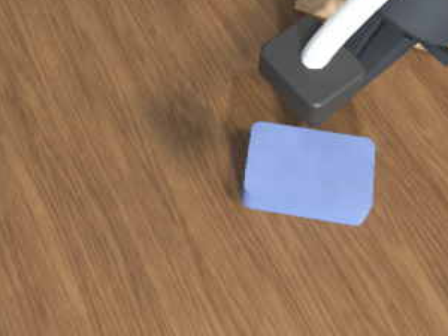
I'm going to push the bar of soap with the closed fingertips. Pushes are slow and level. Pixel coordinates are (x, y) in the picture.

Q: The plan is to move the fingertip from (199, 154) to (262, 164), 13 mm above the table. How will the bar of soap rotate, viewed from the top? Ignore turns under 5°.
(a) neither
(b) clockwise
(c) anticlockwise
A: a
